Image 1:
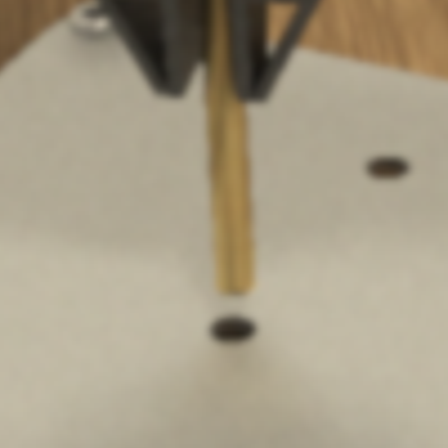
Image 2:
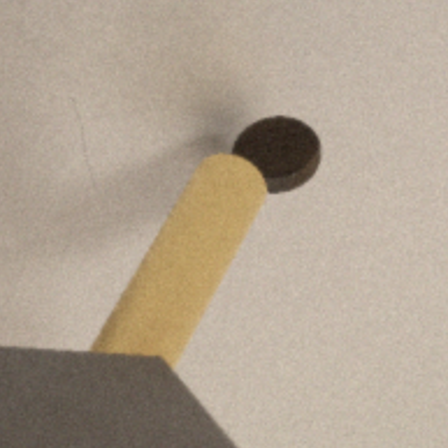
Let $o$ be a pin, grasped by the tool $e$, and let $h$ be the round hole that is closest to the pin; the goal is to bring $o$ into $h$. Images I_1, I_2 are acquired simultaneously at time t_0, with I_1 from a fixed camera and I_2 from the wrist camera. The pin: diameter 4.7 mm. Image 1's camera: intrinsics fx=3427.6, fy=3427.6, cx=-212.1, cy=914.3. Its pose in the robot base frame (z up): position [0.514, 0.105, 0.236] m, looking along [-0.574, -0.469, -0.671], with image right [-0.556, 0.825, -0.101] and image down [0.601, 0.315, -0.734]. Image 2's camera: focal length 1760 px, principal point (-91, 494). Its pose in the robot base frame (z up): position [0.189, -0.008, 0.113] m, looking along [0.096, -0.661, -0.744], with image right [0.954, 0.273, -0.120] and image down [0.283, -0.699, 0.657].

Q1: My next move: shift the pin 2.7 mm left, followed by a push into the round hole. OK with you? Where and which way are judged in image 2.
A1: No. That move goes the wrong way. Tilt the pin's tail end 19° right and 4° toward the camera, pivoting on its tip. Move the pin 2.7 mm right. Then push it straight in.
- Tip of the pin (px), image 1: (236, 293)
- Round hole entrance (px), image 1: (232, 329)
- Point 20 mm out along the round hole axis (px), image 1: (230, 178)
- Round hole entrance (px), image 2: (276, 155)
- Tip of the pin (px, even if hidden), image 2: (232, 180)
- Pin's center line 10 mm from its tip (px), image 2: (178, 277)
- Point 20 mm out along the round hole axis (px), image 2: (289, 342)
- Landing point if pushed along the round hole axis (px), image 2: (231, 154)
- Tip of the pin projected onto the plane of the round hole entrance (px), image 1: (236, 316)

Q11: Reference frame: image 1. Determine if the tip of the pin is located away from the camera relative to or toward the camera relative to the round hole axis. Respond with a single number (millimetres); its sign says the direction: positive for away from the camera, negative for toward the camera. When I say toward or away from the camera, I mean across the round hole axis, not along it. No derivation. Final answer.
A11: 2.7

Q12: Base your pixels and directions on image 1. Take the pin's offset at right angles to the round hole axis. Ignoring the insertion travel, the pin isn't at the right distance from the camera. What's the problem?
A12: It's too far from the camera.

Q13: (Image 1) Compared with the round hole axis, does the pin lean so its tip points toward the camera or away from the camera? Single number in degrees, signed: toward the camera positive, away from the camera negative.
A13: 20

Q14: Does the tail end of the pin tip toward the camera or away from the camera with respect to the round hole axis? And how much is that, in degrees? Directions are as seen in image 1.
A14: Away, 20°
